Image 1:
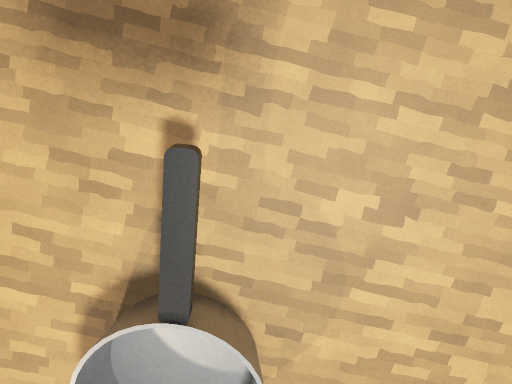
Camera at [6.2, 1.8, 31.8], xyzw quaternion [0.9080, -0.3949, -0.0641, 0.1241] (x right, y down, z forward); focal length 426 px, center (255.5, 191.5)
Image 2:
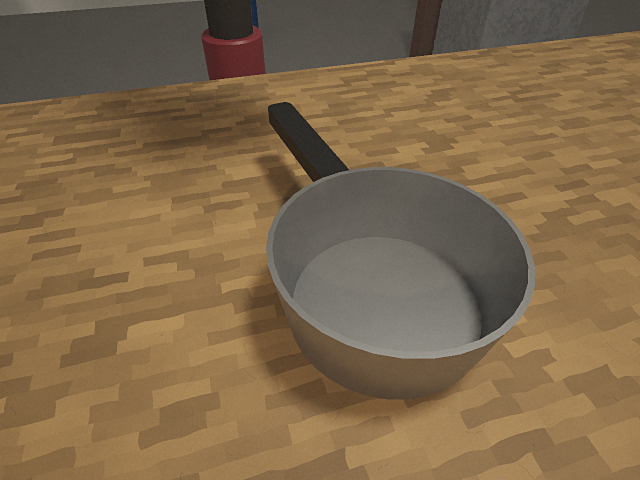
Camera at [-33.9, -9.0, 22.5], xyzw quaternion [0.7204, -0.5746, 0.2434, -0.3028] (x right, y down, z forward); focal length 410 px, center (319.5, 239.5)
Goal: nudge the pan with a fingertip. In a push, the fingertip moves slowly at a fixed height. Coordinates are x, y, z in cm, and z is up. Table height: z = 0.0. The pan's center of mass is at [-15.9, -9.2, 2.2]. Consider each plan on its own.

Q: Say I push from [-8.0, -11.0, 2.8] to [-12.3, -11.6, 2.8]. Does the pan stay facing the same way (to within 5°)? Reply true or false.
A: false

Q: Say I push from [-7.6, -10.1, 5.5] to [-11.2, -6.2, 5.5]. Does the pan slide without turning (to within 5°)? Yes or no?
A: No

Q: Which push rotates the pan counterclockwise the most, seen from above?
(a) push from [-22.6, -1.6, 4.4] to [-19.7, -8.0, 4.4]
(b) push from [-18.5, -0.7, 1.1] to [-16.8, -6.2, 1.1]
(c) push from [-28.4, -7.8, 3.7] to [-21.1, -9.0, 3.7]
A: (a)

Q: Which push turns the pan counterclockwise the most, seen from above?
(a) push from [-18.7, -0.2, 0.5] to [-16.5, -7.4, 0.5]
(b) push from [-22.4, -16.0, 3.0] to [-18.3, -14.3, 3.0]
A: (b)

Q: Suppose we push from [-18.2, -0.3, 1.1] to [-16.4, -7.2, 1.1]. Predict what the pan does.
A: It slides along with almost no turn.

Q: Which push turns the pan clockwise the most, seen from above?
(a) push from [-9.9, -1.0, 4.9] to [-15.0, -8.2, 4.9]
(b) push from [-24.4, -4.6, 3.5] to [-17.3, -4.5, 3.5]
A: (b)
